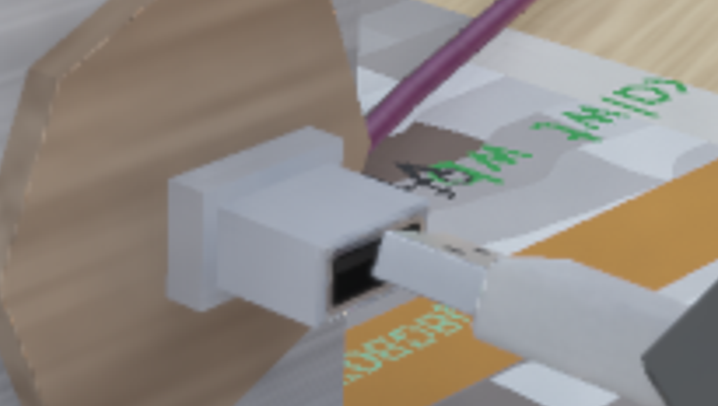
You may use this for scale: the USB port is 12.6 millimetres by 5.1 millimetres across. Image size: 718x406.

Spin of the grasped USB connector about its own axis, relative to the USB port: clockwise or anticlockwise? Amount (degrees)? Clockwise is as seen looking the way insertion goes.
Clockwise, 20 deg
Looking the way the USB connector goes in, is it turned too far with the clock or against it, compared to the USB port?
With it
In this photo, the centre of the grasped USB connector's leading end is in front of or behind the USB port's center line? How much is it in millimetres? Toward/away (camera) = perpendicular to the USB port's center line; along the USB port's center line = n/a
In front, 1.3 mm
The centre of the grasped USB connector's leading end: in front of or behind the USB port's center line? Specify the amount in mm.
In front, 1.3 mm
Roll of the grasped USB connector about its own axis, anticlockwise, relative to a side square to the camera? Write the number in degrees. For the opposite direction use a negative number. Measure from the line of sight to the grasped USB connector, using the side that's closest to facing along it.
+9
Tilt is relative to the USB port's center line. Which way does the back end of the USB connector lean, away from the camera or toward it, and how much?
Away from the camera, 6 degrees.
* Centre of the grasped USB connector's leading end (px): (409, 254)
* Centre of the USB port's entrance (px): (375, 264)
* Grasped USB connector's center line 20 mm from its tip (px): (594, 325)
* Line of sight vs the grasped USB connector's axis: 62 deg
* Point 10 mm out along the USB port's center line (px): (458, 296)
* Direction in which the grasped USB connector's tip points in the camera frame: [-0.80, -0.30, 0.51]
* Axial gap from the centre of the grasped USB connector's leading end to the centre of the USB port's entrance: 4.1 mm
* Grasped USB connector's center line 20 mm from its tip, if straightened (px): (583, 321)
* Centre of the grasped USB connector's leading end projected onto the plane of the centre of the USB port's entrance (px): (376, 241)
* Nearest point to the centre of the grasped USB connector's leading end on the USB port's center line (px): (409, 277)
